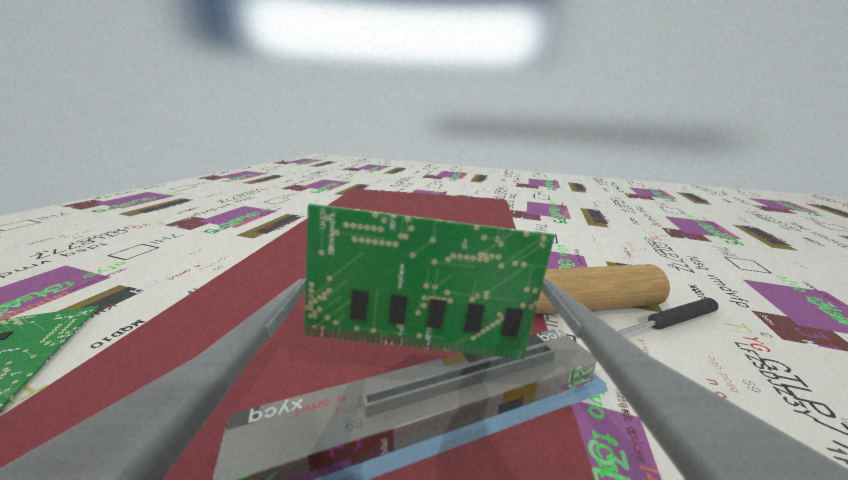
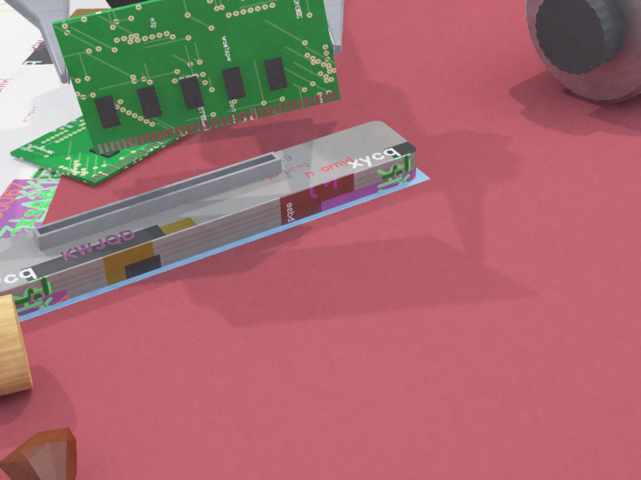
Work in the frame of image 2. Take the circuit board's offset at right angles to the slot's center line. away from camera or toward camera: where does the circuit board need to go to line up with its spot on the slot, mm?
toward camera, 8.0 mm

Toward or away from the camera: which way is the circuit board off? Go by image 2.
Away from the camera

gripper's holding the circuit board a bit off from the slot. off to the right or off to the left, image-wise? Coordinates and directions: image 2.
to the right

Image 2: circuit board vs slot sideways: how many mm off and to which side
21.8 mm, right

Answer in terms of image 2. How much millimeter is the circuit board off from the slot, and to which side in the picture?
21.8 mm to the right

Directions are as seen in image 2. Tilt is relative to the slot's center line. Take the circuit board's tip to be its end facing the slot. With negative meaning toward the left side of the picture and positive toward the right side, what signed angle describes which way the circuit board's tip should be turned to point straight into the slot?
-7°

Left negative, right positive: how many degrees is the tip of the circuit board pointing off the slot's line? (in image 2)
7°

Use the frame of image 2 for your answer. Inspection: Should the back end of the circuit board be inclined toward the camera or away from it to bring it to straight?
The back end should be inclined 3° away from the camera.

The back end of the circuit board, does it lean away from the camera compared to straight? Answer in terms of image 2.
No

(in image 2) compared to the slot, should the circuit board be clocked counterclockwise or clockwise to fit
counterclockwise
